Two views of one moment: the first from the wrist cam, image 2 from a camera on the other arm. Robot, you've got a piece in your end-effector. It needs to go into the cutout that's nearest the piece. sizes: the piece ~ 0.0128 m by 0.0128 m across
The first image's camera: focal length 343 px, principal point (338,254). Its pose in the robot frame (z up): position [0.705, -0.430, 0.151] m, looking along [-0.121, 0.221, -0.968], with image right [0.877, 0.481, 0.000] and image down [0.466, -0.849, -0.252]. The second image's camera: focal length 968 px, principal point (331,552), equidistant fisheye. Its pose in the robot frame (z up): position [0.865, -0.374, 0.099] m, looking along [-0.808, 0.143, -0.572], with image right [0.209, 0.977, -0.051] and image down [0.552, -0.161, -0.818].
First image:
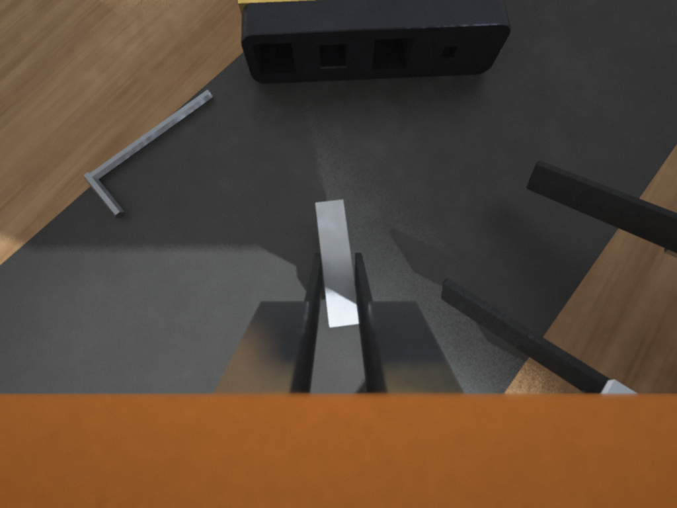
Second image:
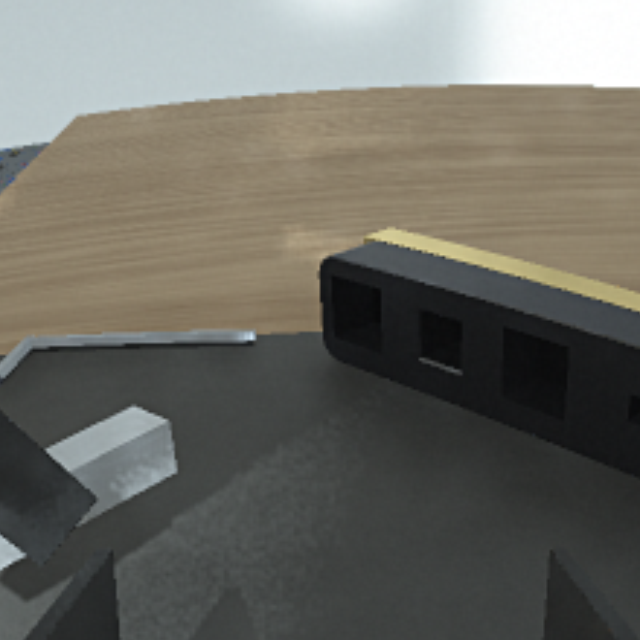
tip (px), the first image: (329,206)
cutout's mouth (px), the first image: (333,57)
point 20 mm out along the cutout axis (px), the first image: (335,87)
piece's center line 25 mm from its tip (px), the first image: (335,257)
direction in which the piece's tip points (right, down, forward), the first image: [-0.12, -0.96, 0.25]
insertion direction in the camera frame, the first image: [-0.05, -0.97, 0.25]
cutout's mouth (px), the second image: (439,340)
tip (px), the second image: (155,438)
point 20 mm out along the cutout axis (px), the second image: (389,362)
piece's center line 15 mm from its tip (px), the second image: (101,466)
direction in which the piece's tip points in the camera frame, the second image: [0.67, -0.45, 0.59]
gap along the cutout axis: 89 mm
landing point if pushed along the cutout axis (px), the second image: (422,322)
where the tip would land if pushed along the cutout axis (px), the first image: (321,51)
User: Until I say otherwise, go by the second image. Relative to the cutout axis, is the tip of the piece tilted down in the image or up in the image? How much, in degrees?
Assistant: 2° up
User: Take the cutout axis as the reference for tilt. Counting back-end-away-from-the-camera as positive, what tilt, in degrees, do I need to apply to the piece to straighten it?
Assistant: 3 degrees
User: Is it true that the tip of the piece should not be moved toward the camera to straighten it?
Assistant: No
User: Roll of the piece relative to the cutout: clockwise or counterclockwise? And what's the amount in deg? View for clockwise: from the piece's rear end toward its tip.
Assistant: 0°
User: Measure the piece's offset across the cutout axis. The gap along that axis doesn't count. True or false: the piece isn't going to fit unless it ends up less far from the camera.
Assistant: True
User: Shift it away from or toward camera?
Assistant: Toward
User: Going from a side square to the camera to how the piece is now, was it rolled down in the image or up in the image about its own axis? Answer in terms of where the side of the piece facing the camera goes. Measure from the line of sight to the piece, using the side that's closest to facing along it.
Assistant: down
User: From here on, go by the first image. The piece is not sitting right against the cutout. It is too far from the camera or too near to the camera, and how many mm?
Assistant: Too near to the camera, by 4 mm.
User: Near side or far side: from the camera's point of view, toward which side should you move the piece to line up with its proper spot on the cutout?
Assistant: Far side
